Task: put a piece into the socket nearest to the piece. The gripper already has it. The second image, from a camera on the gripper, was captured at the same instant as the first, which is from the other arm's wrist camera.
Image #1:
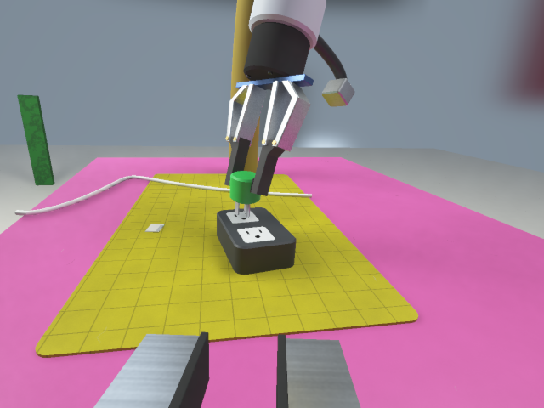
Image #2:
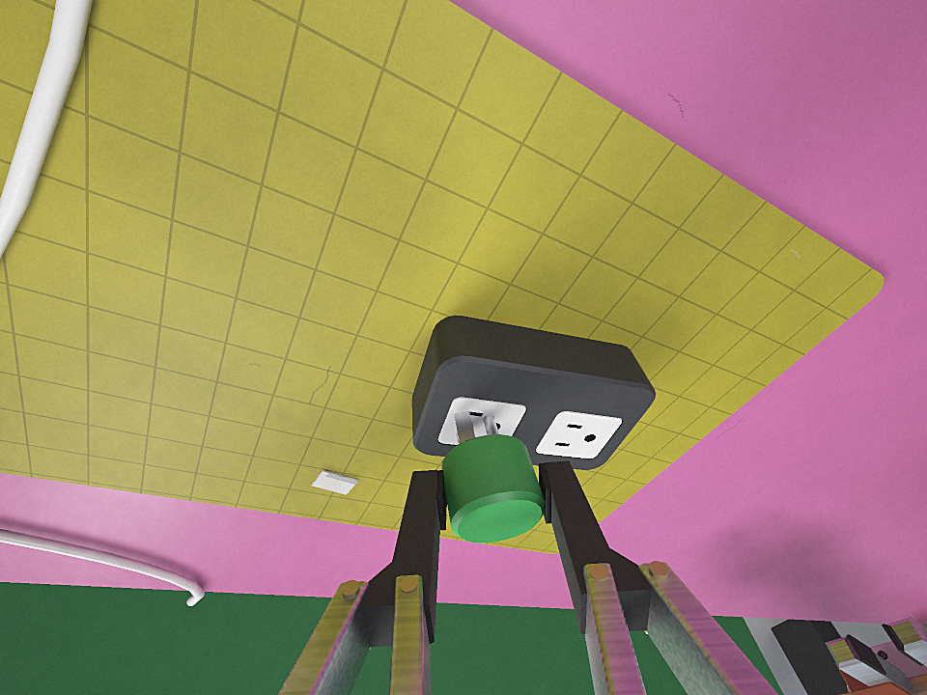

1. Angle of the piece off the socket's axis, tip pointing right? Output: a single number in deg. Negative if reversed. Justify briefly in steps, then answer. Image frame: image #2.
Tip at (474,420)
30 mm back along its center line: (490,484)
If it were straight, that would be at (484,483)
The difference has a component of 5.8 px right
At about 2.76 px/mm, that's 5.8 / 2.76 = 2.1 mm
Its rear end leans asin(2.1 / 30) = 4° that way, so its tip points left
Answer: -4

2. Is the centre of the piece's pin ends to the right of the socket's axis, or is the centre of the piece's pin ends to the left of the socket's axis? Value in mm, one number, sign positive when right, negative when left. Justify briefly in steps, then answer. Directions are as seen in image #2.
Tip at (474,420), socket at (481,425)
Gap along the axis ≈ 0.7 mm
Pushed straight in, it lands at (474,419)
Its miss has a component of 6.1 px left
Scale that way ≈ 2.4 px/mm
Offset = 6.1 / 2.4 = 2.5 mm
Answer: -2.5

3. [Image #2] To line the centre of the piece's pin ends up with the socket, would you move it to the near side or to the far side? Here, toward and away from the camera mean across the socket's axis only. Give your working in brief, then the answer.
Image #2: tip at (474,420), socket at (481,425)
Image #1: tip at (244,214), socket at (242,216)
Let g be the gap along the axis, d the offset away from image #2's camera, and s the offset to the right in image #2
s ≈ -2.5 mm
In image #2 it looks -2.5 mm out along the axis: 0.77 g + 0.64 d + 0.01 s = -2.5
In image #1 it looks 2.5 mm out along the axis: 0.93 g - 0.24 d - 0.28 s = 2.5
Solving: g = 0.7 mm, d = -4.7 mm
Answer: Far side

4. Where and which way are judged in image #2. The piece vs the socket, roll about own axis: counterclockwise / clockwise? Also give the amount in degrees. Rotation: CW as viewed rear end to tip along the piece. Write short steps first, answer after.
Across its tip, its midline runs from (454,424) to (493,416)
Matched to the socket, that would run from (455,419) to (492,421)
So it's rolled about 20° counterclockwise
Answer: Counterclockwise, 20 degrees
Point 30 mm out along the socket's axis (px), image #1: (243,189)
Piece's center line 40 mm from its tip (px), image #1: (246,179)
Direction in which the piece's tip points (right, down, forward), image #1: [-0.08, 0.92, 0.39]
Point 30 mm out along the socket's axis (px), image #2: (492,488)
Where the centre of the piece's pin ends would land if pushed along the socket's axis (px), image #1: (244,215)

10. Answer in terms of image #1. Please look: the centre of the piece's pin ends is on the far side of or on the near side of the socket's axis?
Far side

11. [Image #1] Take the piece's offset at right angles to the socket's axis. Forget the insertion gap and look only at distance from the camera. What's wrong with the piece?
Too far from the camera.
